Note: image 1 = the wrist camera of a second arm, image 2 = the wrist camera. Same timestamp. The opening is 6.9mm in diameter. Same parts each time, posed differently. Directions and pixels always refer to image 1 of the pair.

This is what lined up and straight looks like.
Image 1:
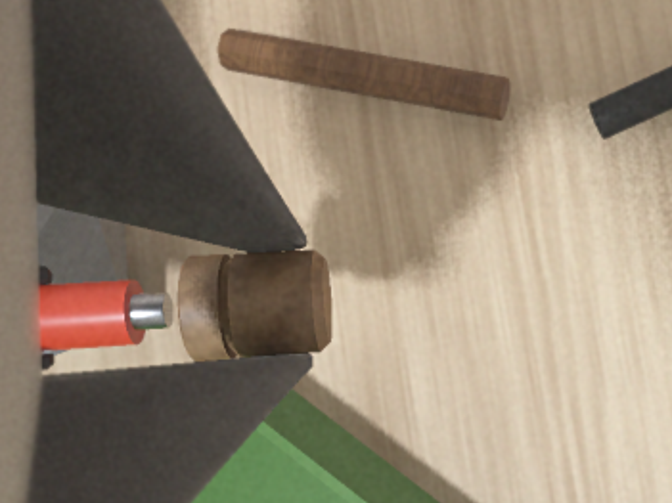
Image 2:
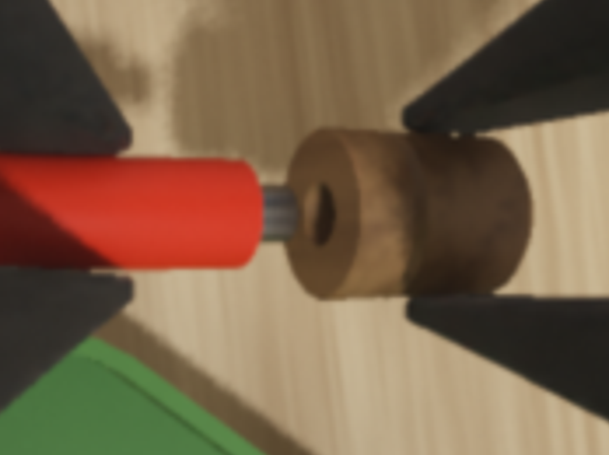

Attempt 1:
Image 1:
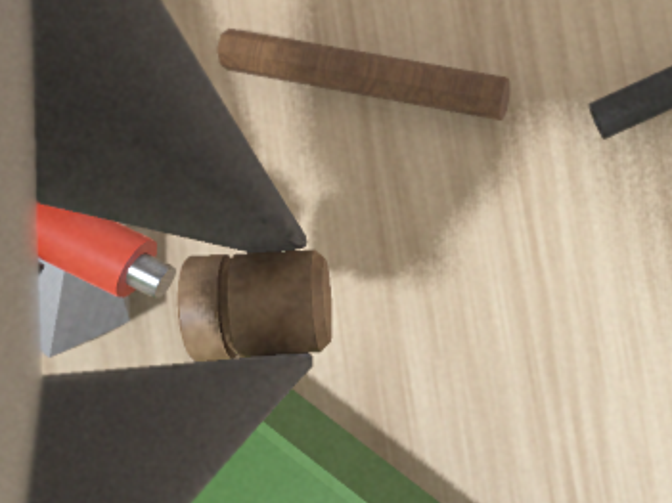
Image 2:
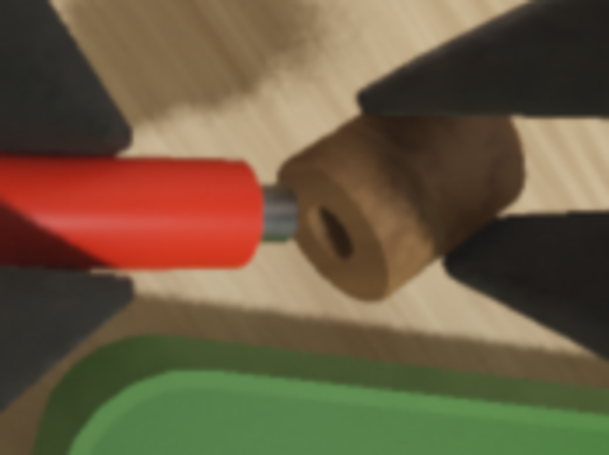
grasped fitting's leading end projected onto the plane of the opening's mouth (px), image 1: [190, 281]

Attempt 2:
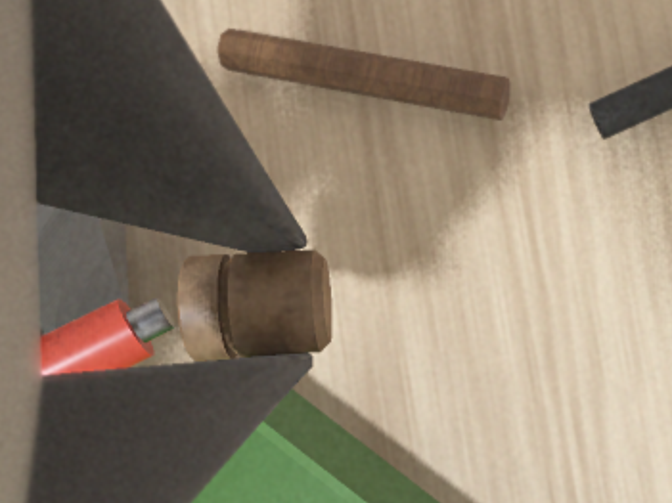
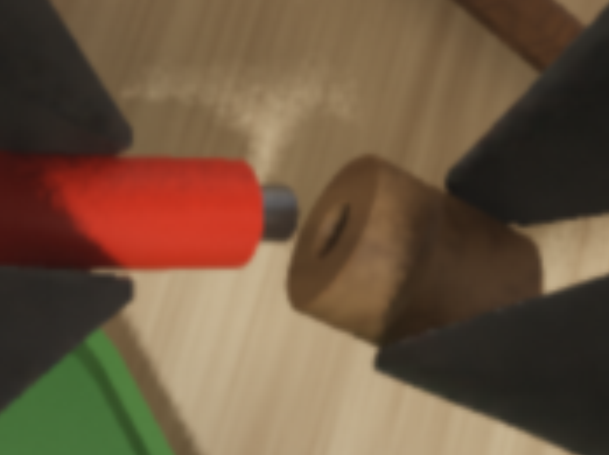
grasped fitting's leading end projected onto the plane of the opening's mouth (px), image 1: [194, 310]

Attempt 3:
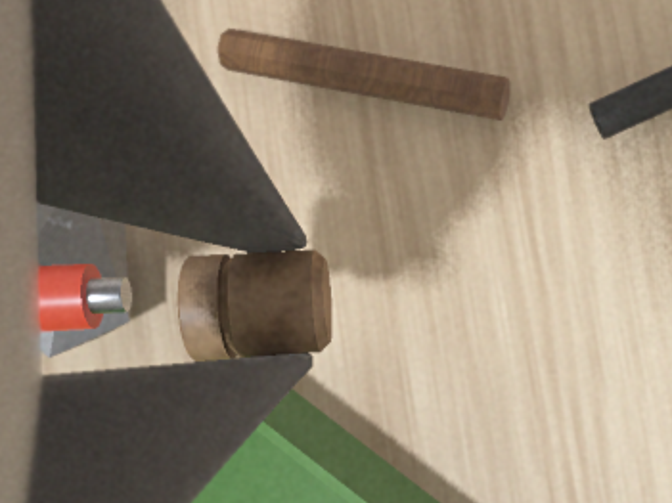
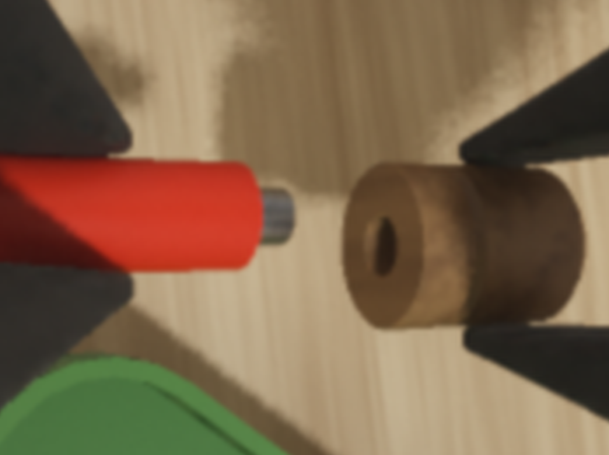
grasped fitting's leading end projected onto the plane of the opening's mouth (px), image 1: [194, 290]
